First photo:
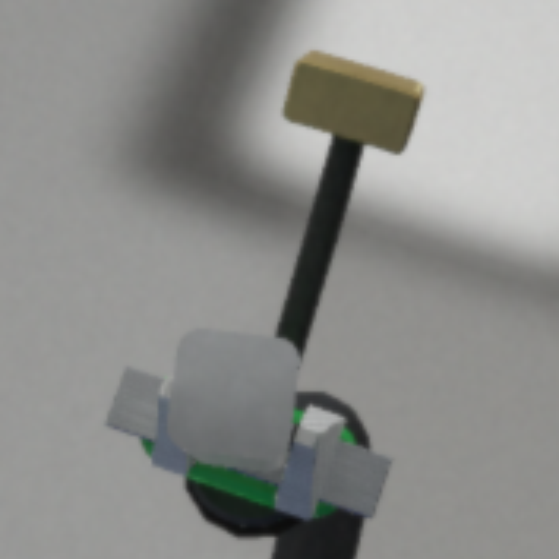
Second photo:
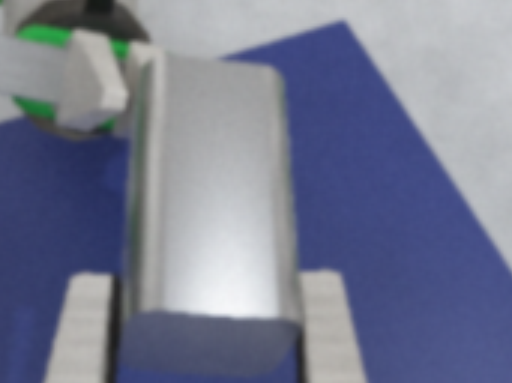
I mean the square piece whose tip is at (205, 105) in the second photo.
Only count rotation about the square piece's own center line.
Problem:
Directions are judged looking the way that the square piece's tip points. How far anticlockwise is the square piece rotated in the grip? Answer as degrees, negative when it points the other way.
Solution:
-12

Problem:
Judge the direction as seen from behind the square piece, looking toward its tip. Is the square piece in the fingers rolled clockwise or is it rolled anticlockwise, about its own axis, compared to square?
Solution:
clockwise

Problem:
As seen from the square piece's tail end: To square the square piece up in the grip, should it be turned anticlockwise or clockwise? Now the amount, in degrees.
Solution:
anticlockwise, 12°

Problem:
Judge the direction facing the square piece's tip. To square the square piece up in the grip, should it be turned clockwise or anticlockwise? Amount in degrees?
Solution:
clockwise, 12°

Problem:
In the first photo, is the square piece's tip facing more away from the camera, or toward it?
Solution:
toward
